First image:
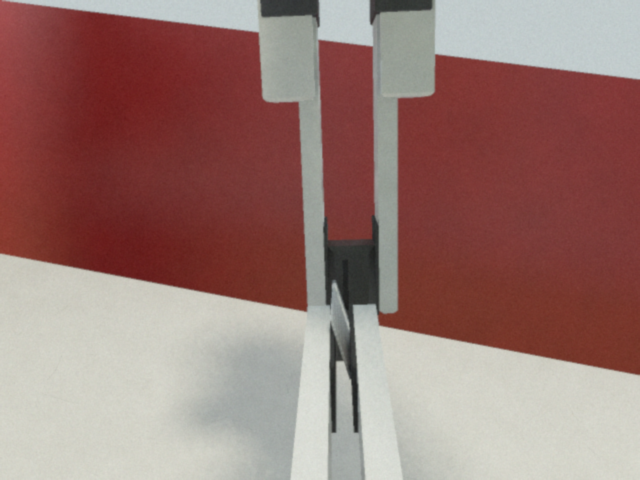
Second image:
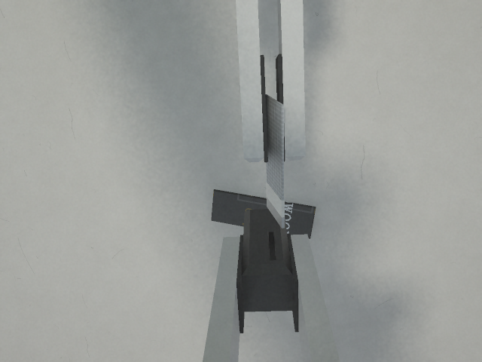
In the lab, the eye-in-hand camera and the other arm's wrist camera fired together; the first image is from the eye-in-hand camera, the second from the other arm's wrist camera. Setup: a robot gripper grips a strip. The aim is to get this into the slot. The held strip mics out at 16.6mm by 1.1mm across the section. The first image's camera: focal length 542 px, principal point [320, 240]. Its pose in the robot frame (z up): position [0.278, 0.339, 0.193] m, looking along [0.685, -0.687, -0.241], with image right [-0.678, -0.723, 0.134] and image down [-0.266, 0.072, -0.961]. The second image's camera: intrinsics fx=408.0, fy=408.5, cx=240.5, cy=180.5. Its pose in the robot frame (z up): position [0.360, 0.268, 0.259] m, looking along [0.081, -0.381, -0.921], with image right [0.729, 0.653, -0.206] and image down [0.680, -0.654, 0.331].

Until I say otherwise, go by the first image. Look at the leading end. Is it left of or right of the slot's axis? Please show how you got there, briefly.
Leading end at [341, 303], slot at [345, 285]
Gap along the axis ≈ 8.7 mm
Pushed straight in, it lands at [341, 297]
Its miss has a component of 4.1 px left
Scale that way ≈ 2.94 px/mm
Offset = 4.1 / 2.94 = 1.4 mm
=> left
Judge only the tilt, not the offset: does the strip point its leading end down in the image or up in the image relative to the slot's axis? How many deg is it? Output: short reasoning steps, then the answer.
Leading end at [341, 303]
30 mm back along its center line: [341, 335]
If it were straight, that would be at [342, 332]
The difference has a component of 3.3 px down in the image
At about 3.57 px/mm, that's 3.3 / 3.57 = 0.9 mm
Its rear end leans asin(0.9 / 30) = 2° that way, so its leading end points up in the image
=> up, 2 deg
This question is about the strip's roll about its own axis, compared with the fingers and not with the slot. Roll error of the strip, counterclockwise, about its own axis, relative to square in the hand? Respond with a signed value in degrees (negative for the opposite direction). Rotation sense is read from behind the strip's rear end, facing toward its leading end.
16
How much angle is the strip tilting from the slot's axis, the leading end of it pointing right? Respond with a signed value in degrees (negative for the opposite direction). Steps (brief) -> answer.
Leading end at [341, 303]
30 mm back along its center line: [341, 335]
If it were straight, that would be at [342, 332]
The difference has a component of 1.4 px left
At about 3.69 px/mm, that's 1.4 / 3.69 = 0.4 mm
Its rear end leans asin(0.4 / 30) = 1° that way, so its leading end points right
=> 1
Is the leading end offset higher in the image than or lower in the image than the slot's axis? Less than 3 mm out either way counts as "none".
lower
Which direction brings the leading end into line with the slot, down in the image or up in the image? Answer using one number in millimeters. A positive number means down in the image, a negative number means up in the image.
-4.2
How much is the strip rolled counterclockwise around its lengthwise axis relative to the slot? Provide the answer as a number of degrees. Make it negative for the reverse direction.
16
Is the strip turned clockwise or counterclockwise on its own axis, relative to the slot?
counterclockwise
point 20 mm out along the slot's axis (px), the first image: [346, 299]
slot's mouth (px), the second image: [271, 244]
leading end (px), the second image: [275, 216]
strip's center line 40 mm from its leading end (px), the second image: [273, 101]
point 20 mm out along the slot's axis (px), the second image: [270, 192]
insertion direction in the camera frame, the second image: [0.06, 0.90, 0.42]
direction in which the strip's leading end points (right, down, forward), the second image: [0.05, 0.92, 0.40]
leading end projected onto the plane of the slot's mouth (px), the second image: [275, 237]
